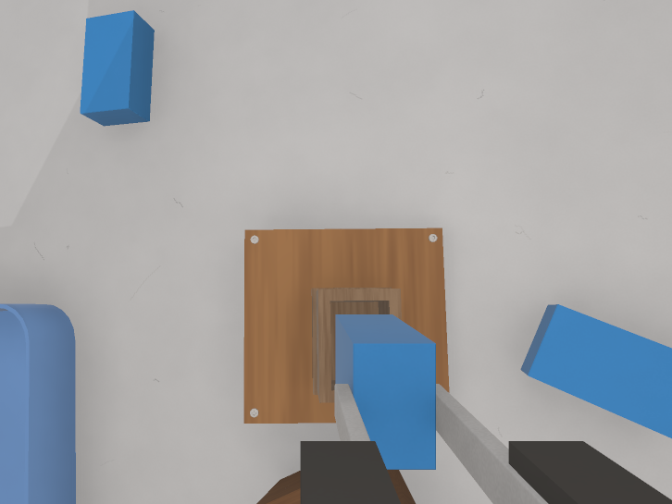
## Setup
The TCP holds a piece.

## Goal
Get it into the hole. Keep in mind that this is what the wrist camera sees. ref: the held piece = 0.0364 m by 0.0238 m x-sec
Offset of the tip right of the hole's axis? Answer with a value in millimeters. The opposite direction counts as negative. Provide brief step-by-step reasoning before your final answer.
Tip at (364,357), hole at (360,345)
Gap along the axis ≈ 9.7 mm
Pushed straight in, it lands at (361,355)
Its miss has a component of 0.4 px right
Scale that way ≈ 2.28 px/mm
Offset = 0.4 / 2.28 = 0.2 mm
=> 0.2

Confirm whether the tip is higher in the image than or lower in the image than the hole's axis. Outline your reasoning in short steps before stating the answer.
Tip at (364,357), hole at (360,345)
Gap along the axis ≈ 9.7 mm
Pushed straight in, it lands at (361,355)
Its miss has a component of 10.7 px down in the image
Scale that way ≈ 2.32 px/mm
Offset = 10.7 / 2.32 = 4.6 mm
=> lower

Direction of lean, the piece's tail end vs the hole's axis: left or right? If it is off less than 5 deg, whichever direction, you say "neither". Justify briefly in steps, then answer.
Tip at (364,357)
50 mm back along its center line: (385,391)
If it were straight, that would be at (383,372)
The difference has a component of 1.3 px right
At about 3.14 px/mm, that's 1.3 / 3.14 = 0.4 mm
Its tail end leans asin(0.4 / 50) = 0° that way
=> neither

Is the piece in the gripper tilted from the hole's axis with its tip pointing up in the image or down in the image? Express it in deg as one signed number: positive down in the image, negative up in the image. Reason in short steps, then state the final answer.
Tip at (364,357)
50 mm back along its center line: (385,391)
If it were straight, that would be at (383,372)
The difference has a component of 19.1 px down in the image
At about 3.21 px/mm, that's 19.1 / 3.21 = 6.0 mm
Its tail end leans asin(6.0 / 50) = 7° that way, so its tip points up in the image
=> -7
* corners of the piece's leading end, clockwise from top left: (335,314), (392,314), (392,401), (335,401)
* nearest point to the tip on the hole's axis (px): (363,346)
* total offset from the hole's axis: 4.6 mm
